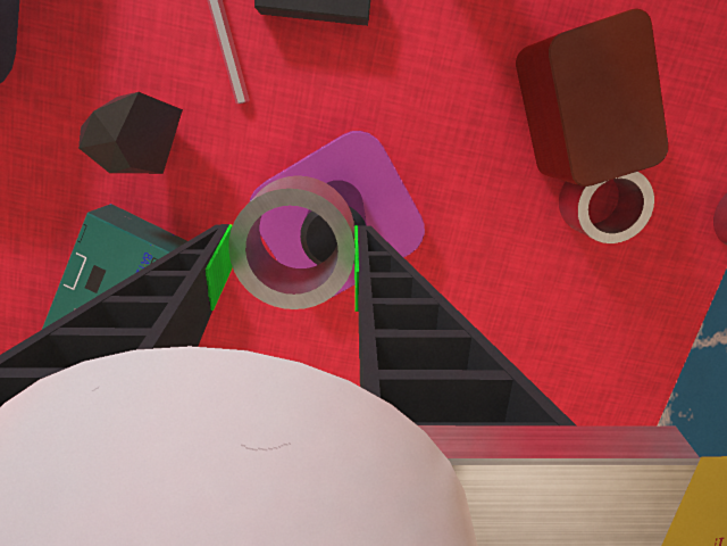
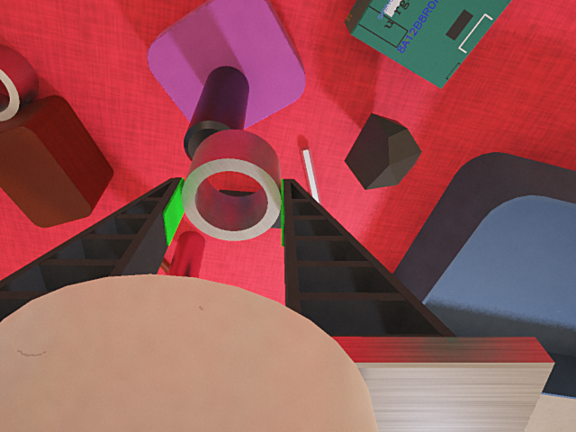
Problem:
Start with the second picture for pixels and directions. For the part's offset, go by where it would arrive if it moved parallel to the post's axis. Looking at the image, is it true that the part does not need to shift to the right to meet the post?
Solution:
Yes
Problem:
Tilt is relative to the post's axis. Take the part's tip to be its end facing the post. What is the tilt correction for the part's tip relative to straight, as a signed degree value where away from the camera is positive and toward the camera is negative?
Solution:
-2°
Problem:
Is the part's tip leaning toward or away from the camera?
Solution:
It's leaning away from the camera.
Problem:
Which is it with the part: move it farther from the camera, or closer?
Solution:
Move it closer to the camera, 1 mm.
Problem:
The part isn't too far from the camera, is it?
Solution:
Yes, it is.
